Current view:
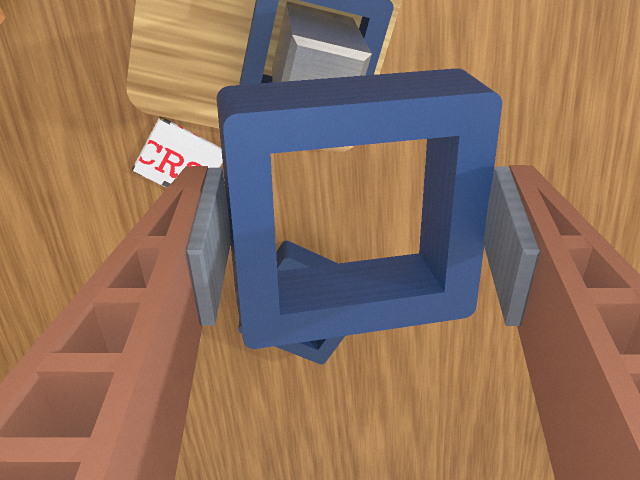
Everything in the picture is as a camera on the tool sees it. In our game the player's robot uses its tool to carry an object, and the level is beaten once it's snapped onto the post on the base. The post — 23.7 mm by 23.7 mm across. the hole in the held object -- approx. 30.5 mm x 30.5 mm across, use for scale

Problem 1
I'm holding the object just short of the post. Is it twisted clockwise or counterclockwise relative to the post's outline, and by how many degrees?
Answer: Counterclockwise, 15 degrees.
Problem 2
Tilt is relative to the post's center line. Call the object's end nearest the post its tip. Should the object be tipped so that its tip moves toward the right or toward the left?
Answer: Its tip should move toward the right.
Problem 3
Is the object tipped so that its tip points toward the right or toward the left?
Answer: Its tip points toward the left.
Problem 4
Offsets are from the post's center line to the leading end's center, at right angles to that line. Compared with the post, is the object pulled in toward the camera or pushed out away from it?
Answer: Pulled in
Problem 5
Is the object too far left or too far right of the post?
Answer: left
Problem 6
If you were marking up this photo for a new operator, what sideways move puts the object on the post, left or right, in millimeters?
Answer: Right, 0.8 mm
